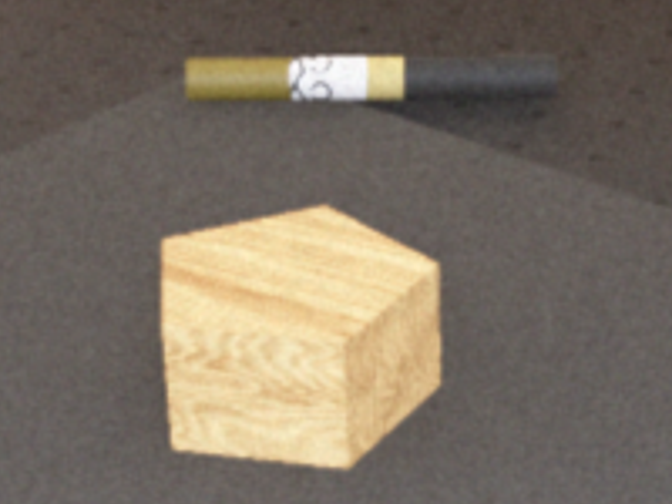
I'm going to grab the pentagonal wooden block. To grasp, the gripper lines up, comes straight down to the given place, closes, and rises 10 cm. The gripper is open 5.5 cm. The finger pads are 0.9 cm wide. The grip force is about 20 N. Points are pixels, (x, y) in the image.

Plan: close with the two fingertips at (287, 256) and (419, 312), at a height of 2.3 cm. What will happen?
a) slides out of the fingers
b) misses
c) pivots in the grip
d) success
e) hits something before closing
e
